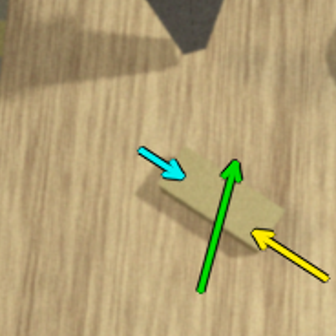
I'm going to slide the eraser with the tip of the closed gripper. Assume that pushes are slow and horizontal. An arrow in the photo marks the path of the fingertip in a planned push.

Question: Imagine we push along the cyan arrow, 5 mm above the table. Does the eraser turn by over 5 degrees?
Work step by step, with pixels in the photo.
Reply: The push goes from (141, 150) to (181, 176).
In the photo, it goes mostly right.
The center of mass is at (221, 200).
The push's line passes through the center of mass.
Pushing right, through the center of mass, slides it with almost no turn.
Answer: No.
